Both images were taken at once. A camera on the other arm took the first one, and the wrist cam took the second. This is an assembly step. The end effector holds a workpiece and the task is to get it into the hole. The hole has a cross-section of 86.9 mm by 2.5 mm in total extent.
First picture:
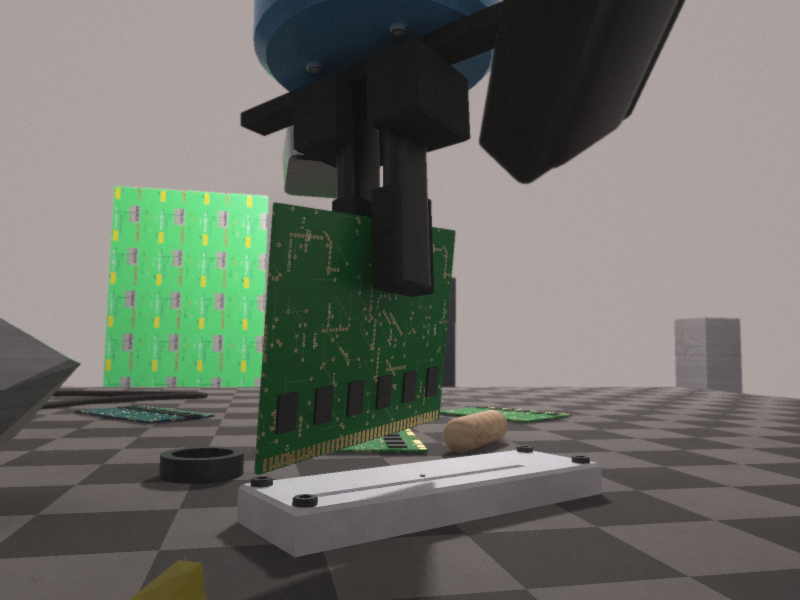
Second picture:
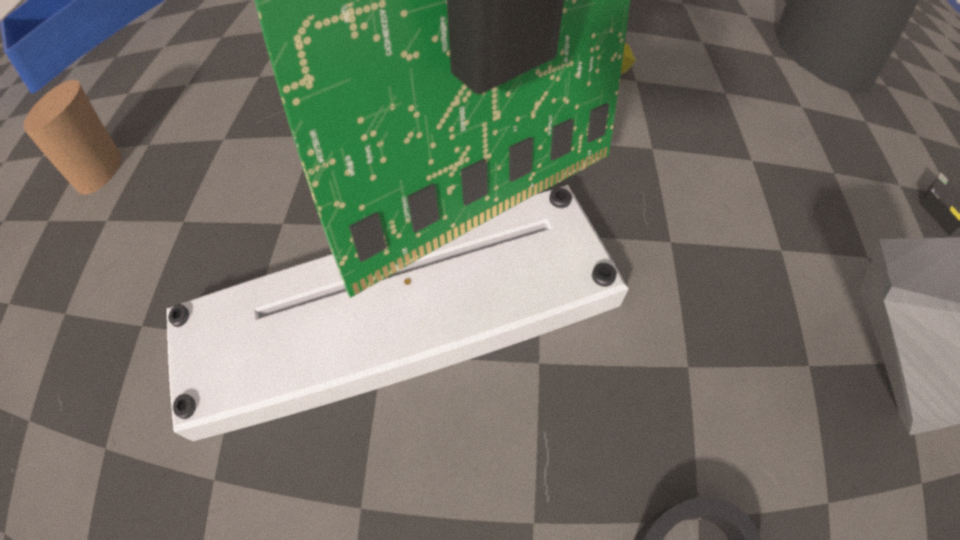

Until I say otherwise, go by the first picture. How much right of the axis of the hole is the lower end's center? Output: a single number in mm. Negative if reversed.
-22.2
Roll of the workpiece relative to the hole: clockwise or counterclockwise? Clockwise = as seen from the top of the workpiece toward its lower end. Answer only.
counterclockwise
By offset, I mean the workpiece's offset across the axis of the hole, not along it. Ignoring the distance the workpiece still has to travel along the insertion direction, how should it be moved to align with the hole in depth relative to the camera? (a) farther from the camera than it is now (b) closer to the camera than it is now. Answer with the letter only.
a
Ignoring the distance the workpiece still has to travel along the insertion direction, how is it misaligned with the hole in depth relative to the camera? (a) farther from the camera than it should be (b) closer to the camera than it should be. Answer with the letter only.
b
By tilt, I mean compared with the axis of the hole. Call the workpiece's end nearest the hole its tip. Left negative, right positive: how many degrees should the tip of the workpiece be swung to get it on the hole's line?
4°
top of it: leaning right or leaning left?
right
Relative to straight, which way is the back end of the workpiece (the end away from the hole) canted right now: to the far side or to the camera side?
Camera side
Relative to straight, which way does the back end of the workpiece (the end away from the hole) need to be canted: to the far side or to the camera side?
Far side
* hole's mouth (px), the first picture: (431, 478)
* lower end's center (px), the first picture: (363, 441)
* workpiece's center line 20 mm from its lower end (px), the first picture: (368, 378)
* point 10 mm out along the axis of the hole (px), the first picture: (431, 448)
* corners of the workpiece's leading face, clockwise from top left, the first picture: (260, 472), (432, 419), (436, 420), (264, 473)
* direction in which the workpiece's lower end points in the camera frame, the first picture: [-0.08, 0.99, 0.06]
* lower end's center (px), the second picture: (495, 214)
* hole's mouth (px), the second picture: (403, 268)
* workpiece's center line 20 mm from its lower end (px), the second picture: (494, 151)
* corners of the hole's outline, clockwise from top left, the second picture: (260, 308), (542, 222), (545, 228), (261, 316)
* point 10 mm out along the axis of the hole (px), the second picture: (397, 247)
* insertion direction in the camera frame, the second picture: [0.01, 0.53, 0.85]
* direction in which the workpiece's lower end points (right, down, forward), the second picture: [0.03, 0.65, 0.76]
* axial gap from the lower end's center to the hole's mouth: 13.9 mm
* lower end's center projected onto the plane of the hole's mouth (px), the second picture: (494, 245)
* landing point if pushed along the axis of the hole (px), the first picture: (362, 487)
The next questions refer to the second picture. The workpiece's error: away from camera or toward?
Away from the camera.
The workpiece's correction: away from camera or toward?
Toward the camera.
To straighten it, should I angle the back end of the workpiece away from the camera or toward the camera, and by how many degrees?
Toward the camera, 9 degrees
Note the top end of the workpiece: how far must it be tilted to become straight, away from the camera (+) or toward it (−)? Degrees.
-9°
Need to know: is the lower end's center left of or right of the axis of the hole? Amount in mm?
26.2 mm right
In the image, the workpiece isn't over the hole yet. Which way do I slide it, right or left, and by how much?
Left, 26.2 mm
